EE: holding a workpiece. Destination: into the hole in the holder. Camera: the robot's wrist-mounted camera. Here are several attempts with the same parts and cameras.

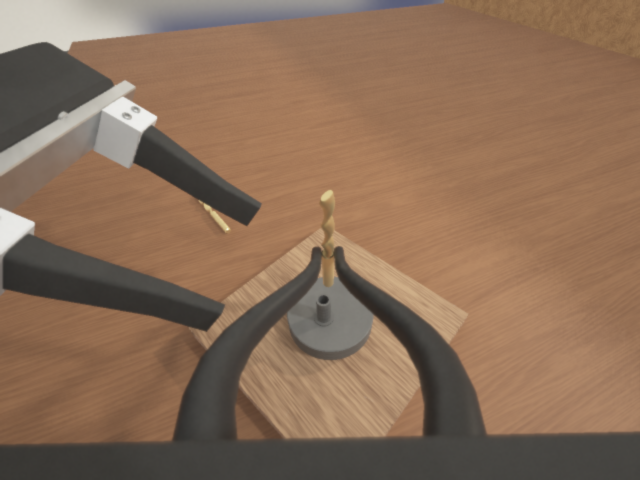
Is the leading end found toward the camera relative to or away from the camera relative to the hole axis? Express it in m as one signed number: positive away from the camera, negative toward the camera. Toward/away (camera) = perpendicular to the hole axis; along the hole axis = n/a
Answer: -0.004

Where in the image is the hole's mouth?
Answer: [323, 299]

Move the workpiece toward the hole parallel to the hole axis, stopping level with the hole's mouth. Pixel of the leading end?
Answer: [328, 305]

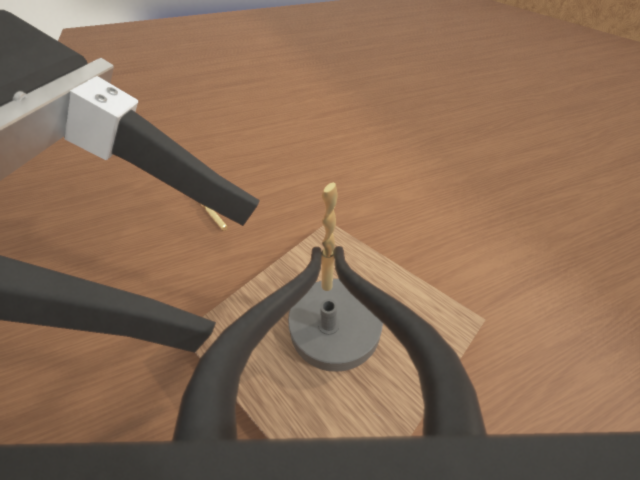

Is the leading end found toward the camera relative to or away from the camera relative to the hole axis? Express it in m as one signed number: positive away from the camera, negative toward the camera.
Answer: 0.007

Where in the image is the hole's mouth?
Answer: [328, 306]

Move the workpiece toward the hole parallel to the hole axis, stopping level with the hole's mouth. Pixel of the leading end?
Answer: [327, 295]

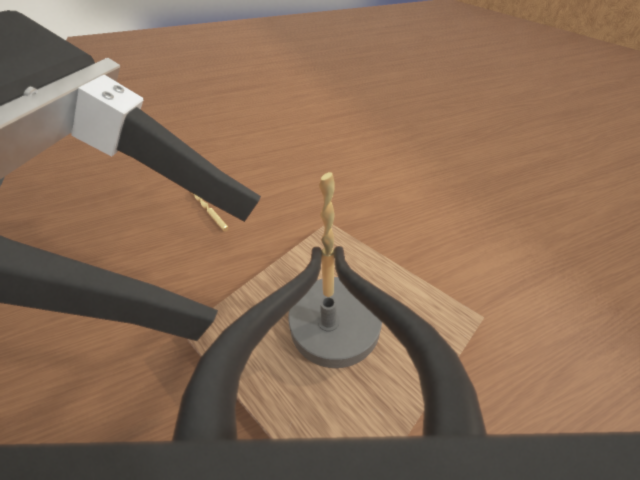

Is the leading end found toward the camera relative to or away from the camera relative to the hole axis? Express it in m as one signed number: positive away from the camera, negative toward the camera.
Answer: 0.000

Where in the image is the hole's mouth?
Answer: [328, 302]

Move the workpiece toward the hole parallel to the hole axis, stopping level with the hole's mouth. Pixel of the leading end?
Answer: [328, 302]

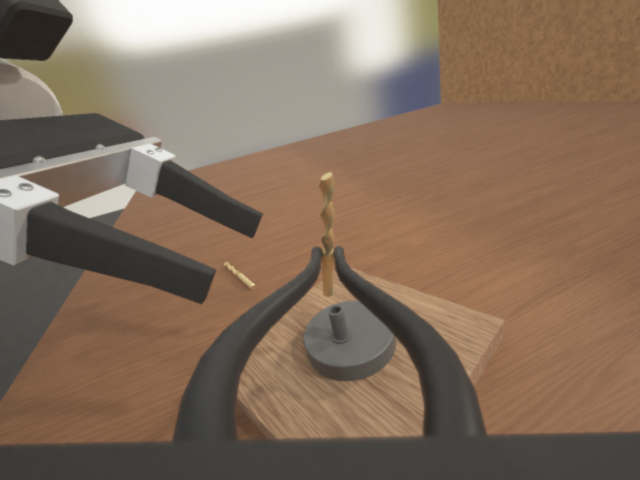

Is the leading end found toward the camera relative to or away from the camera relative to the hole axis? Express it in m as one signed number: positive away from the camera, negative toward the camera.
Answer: -0.009

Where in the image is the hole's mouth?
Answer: [335, 309]

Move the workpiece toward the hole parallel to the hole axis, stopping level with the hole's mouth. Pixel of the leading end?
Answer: [334, 320]

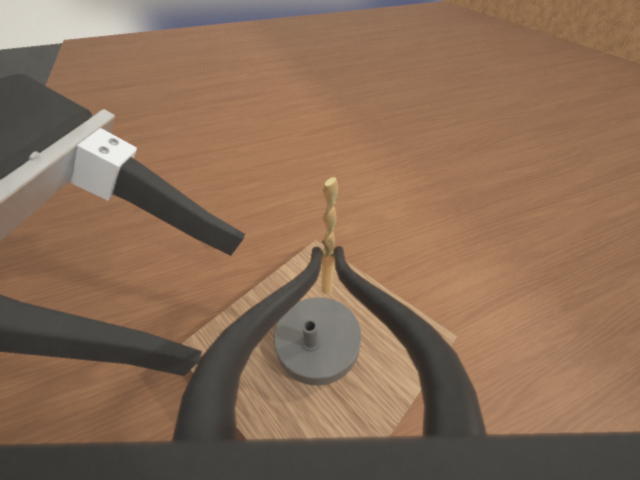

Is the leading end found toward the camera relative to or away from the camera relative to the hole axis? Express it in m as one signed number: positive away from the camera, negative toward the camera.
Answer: 0.004

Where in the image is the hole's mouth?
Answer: [309, 325]

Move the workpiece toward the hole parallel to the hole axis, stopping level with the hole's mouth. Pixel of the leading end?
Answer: [326, 319]

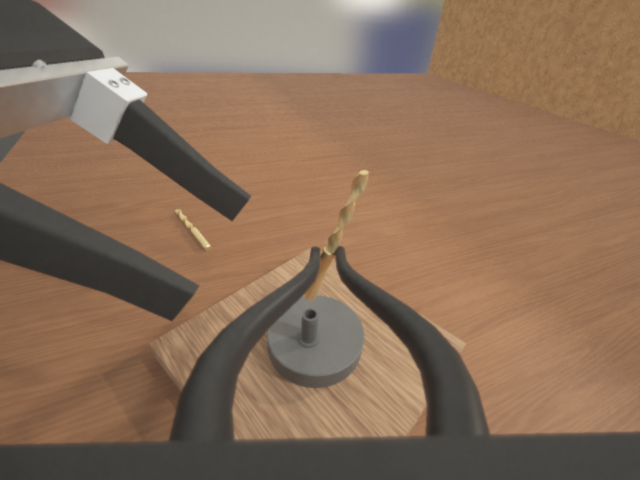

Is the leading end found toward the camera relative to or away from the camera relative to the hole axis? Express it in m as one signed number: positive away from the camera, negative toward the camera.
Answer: 0.002

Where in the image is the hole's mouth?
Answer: [310, 314]

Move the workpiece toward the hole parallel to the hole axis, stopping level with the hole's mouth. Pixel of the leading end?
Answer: [308, 311]

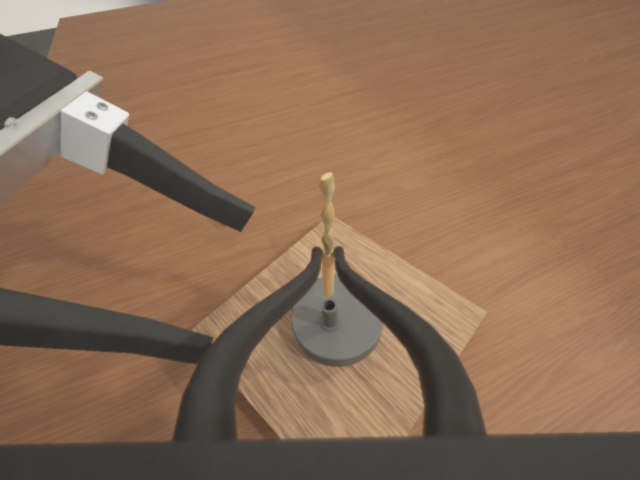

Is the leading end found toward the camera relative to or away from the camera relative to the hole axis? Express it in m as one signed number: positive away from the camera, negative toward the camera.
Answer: 0.001

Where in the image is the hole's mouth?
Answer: [329, 305]

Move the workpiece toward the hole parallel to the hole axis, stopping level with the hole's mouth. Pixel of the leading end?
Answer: [329, 303]

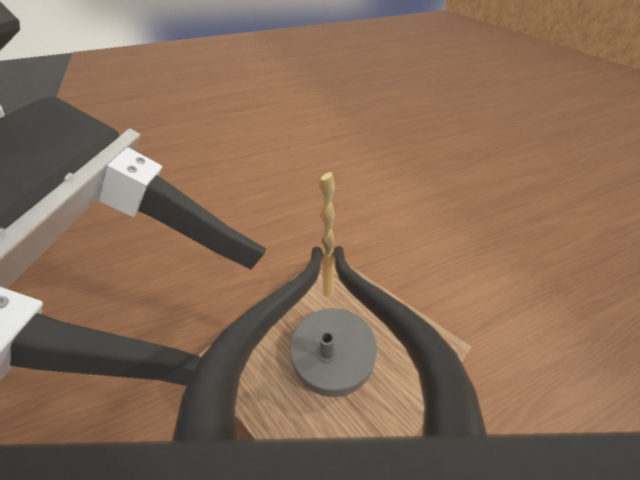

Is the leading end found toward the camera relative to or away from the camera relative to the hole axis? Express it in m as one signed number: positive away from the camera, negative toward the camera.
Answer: 0.006

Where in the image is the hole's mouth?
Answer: [327, 337]

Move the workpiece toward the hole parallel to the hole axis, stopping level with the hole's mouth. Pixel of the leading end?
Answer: [328, 328]
